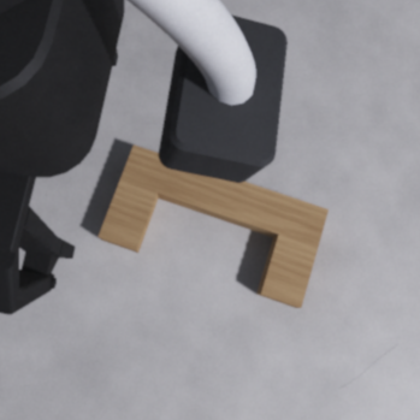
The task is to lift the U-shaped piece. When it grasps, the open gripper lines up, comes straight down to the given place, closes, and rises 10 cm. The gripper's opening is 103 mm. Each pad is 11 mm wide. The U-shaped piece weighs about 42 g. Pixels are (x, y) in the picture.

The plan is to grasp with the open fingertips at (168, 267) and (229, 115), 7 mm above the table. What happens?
It's held firmly, and lifts cleanly.
